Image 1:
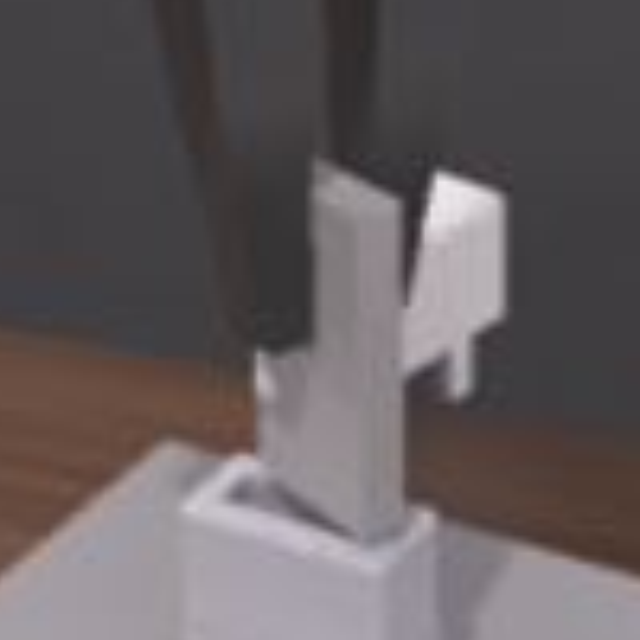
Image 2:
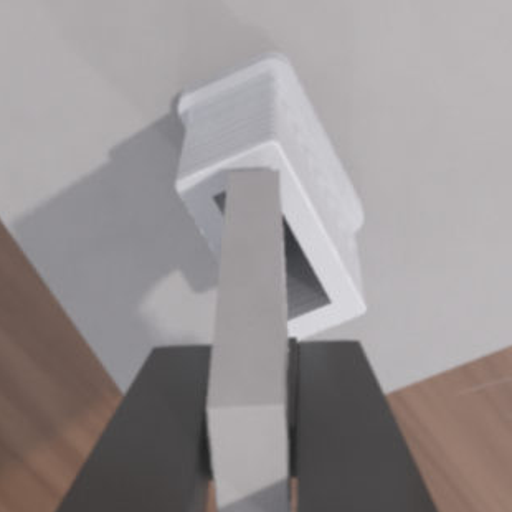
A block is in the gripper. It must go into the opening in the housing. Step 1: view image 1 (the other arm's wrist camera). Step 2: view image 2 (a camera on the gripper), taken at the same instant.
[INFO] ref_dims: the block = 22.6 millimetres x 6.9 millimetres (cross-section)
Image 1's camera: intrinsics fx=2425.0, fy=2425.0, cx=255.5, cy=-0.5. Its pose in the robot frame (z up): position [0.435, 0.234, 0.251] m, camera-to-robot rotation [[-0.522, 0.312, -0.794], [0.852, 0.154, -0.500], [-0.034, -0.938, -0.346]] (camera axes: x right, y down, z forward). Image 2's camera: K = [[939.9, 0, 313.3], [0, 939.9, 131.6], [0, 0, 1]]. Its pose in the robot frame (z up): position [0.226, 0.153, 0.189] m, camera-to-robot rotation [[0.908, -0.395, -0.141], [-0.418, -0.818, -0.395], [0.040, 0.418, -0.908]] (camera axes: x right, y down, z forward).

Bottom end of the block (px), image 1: x=331, y=496
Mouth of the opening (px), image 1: x=307, y=507
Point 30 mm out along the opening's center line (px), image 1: x=300, y=307
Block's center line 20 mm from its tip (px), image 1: x=327, y=363
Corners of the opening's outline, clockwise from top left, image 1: x=217, y=498, x=247, y=472, x=397, y=516, x=369, y=545
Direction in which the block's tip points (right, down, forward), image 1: [0.03, 0.94, 0.35]
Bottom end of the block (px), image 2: x=258, y=243
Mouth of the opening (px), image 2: x=273, y=251
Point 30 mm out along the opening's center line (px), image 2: x=274, y=392
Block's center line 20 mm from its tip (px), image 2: x=256, y=331
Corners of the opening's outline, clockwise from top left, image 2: x=211, y=196, x=261, y=174, x=332, y=303, x=285, y=322
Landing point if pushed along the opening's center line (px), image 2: x=259, y=234
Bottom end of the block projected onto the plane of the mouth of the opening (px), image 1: x=331, y=511
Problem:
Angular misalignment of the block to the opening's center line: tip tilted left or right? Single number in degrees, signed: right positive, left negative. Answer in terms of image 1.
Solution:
0
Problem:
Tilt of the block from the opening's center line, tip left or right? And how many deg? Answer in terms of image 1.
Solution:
0°
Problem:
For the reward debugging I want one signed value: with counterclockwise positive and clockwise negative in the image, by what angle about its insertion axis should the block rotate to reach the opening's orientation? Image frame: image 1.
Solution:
23°
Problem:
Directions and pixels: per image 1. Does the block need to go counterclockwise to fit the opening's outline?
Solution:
Yes
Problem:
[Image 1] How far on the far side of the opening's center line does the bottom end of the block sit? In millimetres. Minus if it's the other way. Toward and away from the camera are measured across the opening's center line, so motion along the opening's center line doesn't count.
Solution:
-1
